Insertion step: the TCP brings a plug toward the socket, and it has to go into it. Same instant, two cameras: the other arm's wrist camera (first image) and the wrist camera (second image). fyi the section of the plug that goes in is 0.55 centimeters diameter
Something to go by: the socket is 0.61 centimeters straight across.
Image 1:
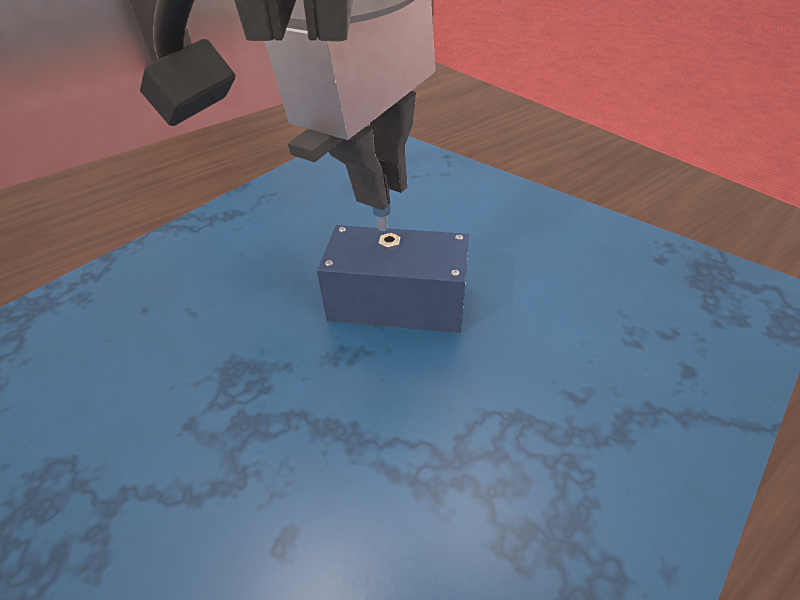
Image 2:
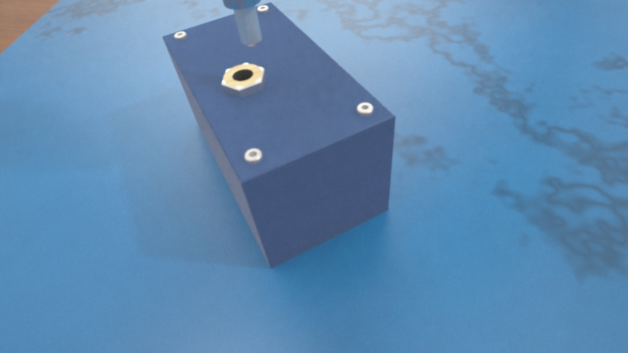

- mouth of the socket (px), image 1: [389, 239]
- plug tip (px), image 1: [382, 229]
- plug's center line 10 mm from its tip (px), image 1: [381, 213]
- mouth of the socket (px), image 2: [242, 75]
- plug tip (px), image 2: [252, 42]
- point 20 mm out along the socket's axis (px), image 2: [224, 5]
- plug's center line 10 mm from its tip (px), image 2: [243, 4]
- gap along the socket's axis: 9.8 mm
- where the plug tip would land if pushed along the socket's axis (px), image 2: [259, 74]
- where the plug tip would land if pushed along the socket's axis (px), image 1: [383, 243]
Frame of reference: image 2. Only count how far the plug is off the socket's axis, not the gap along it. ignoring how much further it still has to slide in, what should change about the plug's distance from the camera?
make it farther
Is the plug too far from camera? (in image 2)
No
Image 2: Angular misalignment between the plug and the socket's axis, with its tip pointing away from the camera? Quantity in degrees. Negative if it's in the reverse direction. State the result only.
0.0
